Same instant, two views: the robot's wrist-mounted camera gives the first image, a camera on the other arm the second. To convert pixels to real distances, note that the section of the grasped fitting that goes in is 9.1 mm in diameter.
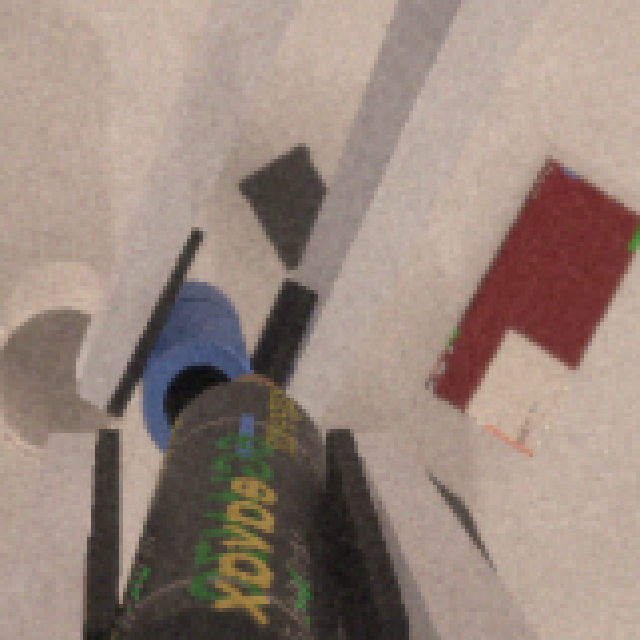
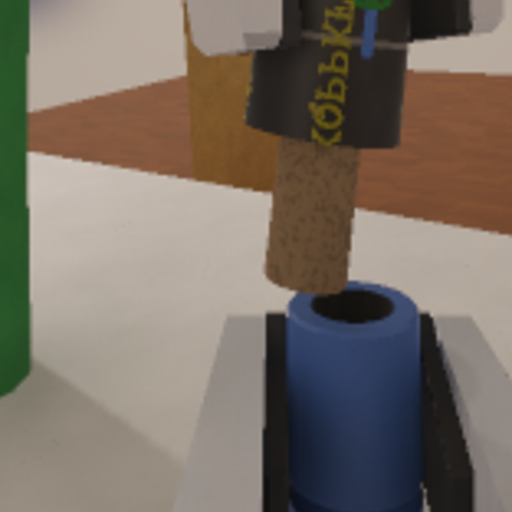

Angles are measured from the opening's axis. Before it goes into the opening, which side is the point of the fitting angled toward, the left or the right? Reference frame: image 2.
It's angled toward the left.
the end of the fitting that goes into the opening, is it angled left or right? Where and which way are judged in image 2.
left
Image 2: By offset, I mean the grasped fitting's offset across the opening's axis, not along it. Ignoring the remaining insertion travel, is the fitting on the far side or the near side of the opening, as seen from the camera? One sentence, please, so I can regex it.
It is on the near side.
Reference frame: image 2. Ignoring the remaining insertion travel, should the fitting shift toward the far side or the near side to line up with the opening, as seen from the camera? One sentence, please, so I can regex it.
It should shift toward the far side.
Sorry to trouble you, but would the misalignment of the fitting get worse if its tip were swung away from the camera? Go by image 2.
No
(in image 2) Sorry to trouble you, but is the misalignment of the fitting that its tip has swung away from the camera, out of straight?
No
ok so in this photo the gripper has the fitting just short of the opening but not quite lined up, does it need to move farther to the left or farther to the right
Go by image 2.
farther to the right
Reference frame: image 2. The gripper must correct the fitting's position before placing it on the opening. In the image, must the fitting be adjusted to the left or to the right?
To the right
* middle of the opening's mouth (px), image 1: (200, 404)
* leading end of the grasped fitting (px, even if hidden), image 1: (253, 413)
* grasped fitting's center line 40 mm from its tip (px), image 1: (231, 603)
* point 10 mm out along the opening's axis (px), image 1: (205, 438)
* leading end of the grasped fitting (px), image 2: (305, 280)
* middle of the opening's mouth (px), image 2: (352, 305)
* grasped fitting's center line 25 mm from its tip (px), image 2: (331, 41)
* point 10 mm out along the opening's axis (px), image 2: (351, 208)
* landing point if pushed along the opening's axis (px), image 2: (305, 316)
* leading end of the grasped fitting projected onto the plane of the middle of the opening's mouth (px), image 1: (250, 402)
